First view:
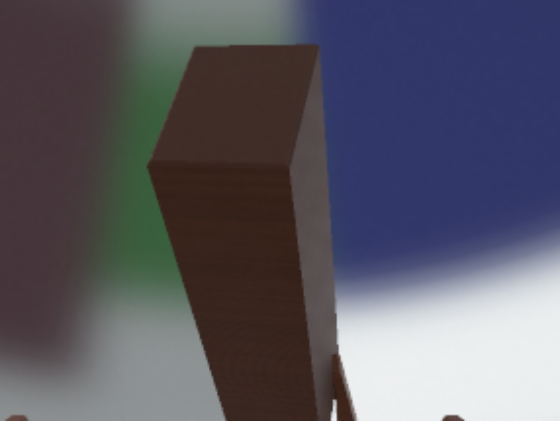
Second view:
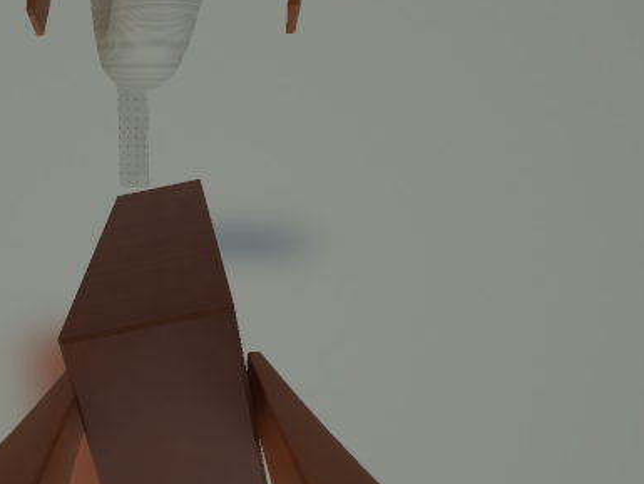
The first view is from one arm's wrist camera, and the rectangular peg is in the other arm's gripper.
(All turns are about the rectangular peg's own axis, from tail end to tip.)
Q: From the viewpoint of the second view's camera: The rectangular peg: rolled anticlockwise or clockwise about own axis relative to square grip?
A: anticlockwise
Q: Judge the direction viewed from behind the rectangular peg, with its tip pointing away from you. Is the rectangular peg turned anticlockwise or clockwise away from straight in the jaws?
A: anticlockwise
